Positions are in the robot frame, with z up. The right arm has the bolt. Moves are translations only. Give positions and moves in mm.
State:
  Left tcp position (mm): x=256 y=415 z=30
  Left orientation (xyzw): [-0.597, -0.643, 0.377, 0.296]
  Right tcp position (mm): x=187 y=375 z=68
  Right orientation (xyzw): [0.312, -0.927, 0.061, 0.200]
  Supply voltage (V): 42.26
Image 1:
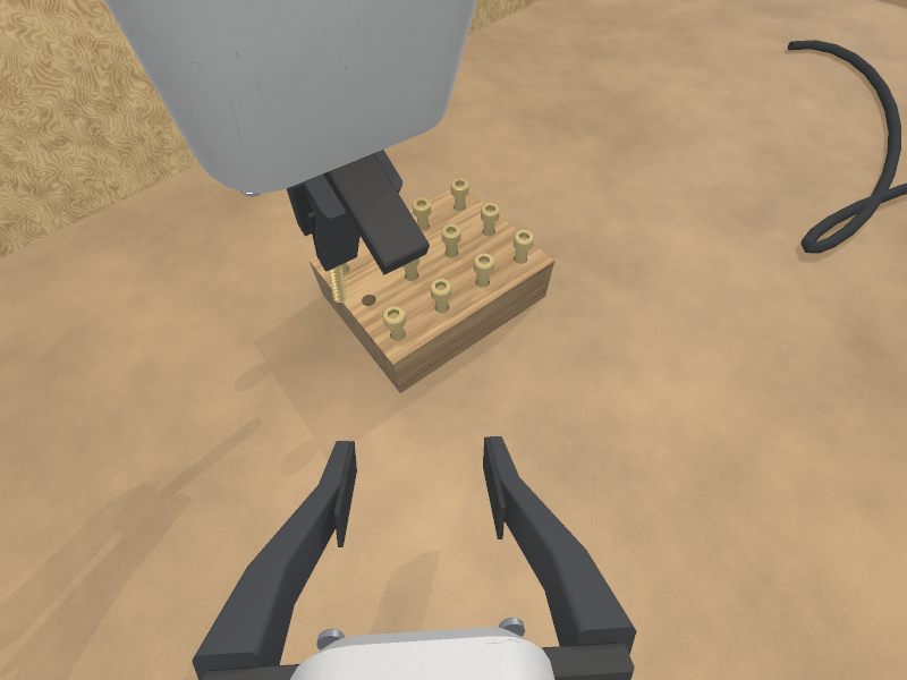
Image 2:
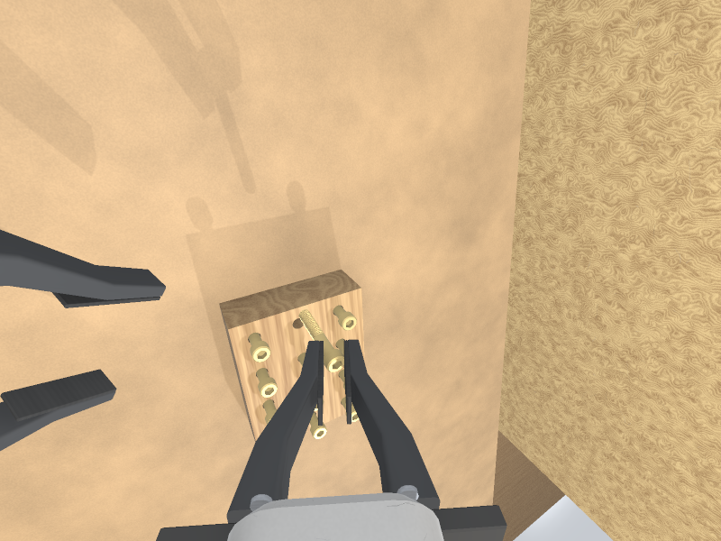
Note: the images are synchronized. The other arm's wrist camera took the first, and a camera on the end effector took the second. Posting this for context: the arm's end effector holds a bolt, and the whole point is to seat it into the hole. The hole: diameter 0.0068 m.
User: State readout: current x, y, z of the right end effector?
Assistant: x=187 y=375 z=68

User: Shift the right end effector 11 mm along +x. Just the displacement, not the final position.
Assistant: x=11 y=0 z=0
